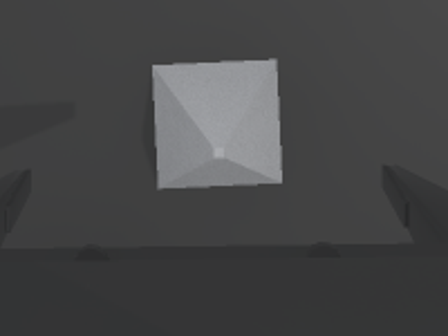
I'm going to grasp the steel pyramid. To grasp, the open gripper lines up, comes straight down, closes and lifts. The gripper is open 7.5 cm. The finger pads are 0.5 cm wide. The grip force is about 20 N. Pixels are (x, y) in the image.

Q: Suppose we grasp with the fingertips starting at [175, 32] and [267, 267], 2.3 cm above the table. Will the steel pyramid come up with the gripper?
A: No.
